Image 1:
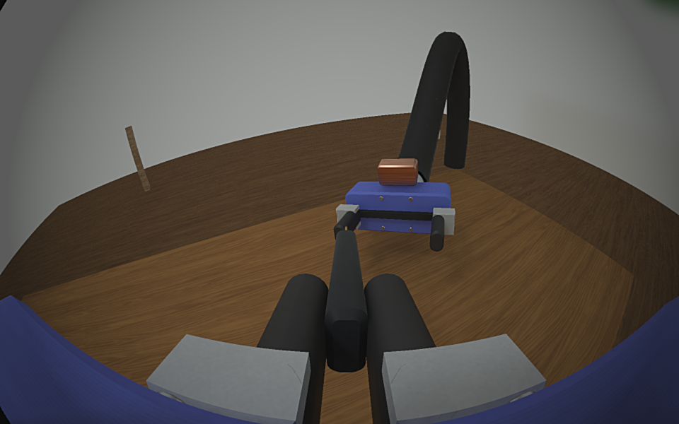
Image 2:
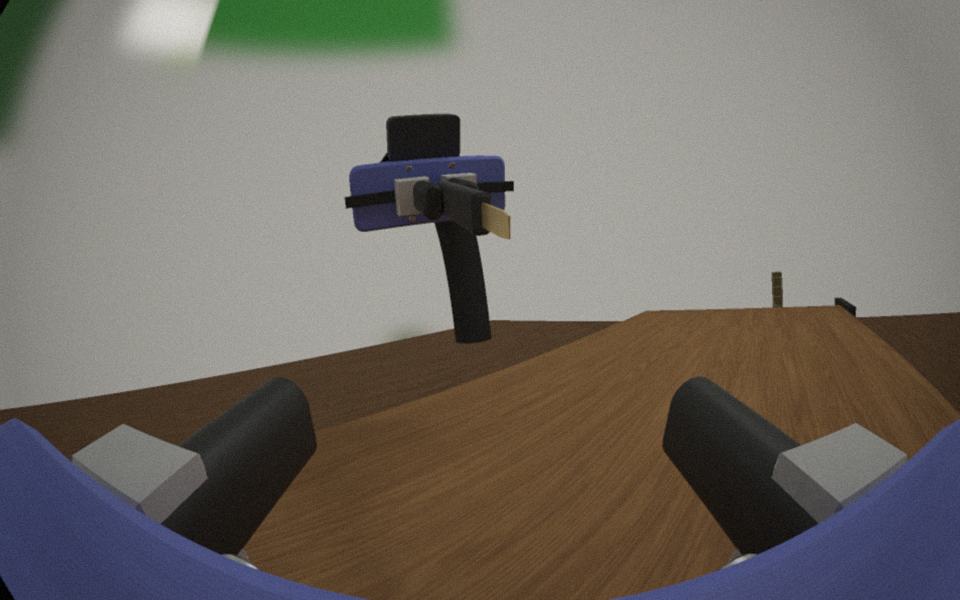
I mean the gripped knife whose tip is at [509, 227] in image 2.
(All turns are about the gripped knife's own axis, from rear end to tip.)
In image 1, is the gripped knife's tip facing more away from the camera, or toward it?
Away
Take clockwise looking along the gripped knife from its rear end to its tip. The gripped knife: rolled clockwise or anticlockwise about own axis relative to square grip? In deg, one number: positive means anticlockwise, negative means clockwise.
0
